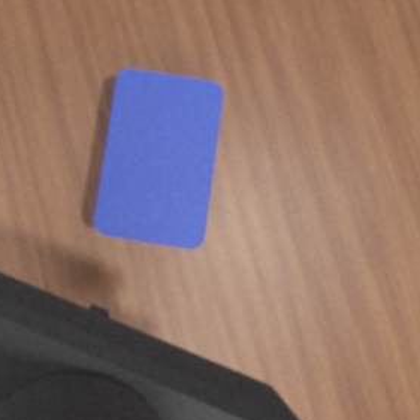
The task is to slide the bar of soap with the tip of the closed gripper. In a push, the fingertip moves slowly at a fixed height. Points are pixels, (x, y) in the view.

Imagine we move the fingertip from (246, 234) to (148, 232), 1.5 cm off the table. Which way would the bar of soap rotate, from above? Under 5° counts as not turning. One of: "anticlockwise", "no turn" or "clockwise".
clockwise

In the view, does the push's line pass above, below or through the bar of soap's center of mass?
Below it

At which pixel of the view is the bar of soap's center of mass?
(157, 159)

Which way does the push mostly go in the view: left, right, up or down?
left
